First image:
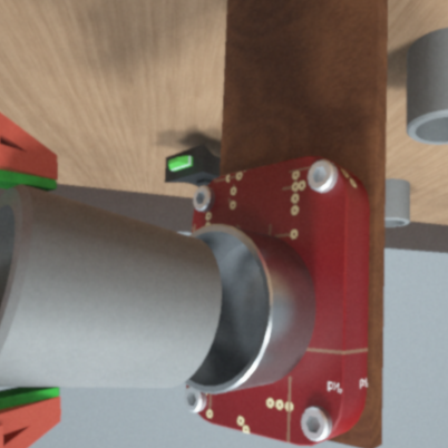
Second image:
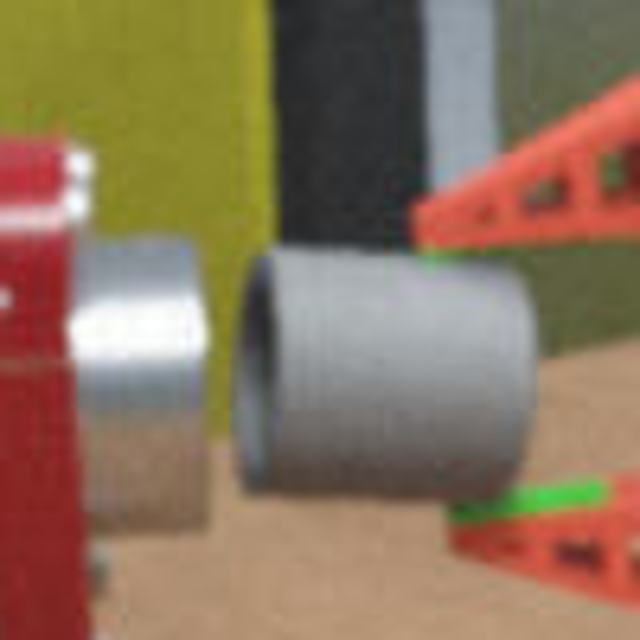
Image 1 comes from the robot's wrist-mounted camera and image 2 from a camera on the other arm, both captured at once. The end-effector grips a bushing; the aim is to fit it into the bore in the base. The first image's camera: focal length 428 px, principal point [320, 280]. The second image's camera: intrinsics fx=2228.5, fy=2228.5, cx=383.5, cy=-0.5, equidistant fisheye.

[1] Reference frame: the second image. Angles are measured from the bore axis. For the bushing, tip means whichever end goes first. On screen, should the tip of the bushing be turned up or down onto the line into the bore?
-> down

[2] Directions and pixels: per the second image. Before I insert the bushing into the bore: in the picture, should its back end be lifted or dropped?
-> Lifted

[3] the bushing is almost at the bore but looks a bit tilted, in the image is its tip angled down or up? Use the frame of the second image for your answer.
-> its tip is angled up.

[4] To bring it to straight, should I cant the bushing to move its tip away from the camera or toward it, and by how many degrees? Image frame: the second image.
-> Tip away from the camera, 7°

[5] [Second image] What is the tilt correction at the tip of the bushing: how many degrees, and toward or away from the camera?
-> 7° away from the camera

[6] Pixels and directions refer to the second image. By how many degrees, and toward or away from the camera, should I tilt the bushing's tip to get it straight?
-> 7 degrees, away from the camera.

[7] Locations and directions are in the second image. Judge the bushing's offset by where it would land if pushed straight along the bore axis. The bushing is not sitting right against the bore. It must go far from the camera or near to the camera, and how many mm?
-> Near to the camera, by 2 mm.

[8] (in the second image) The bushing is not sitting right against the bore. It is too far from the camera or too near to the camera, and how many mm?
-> Too far from the camera, by 2 mm.

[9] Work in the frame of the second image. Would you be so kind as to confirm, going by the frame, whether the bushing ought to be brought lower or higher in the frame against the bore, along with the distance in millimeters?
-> Lower, 1 mm

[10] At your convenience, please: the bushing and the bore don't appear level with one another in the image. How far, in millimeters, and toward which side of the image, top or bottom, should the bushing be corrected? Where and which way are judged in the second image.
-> Toward the bottom, 1 mm
